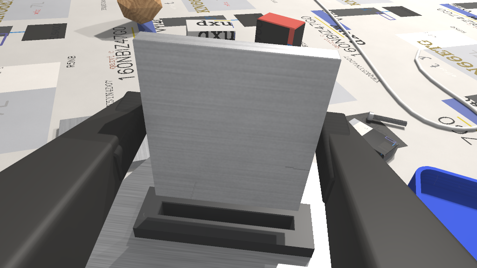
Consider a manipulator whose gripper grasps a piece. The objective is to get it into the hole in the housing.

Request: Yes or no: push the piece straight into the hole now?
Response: Yes. It's lined up and straight, so guide it straight in.
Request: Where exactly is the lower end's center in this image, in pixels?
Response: (227, 197)
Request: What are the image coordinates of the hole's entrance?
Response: (226, 215)
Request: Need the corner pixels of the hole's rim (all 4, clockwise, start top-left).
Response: (162, 201), (293, 216), (293, 229), (157, 214)
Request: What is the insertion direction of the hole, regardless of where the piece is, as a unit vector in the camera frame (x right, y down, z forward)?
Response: [-0.06, 0.78, 0.63]
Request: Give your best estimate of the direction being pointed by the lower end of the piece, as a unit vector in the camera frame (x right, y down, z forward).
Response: [-0.06, 0.78, 0.63]
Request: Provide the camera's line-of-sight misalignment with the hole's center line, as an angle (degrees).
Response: 37
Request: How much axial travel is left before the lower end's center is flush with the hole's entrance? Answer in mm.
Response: 11 mm
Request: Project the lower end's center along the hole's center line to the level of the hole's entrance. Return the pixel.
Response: (226, 215)
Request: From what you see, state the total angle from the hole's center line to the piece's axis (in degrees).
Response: 0
